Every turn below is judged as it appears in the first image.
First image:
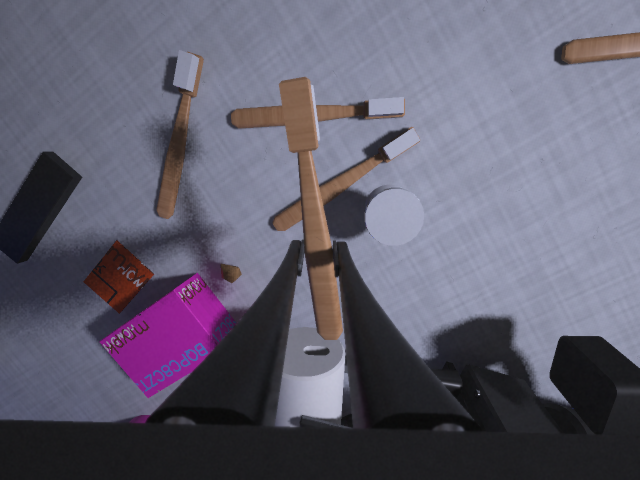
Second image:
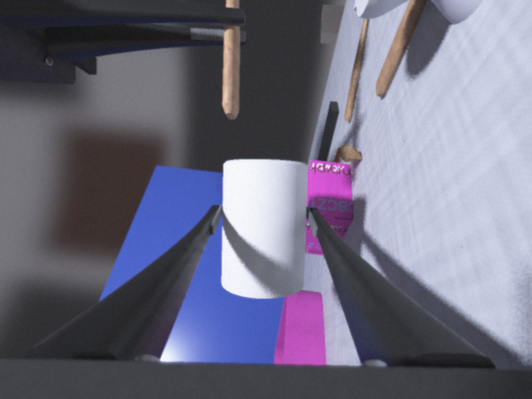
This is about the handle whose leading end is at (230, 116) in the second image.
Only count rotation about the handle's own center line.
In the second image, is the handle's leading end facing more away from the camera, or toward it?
toward
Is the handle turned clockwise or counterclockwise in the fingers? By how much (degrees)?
12° clockwise
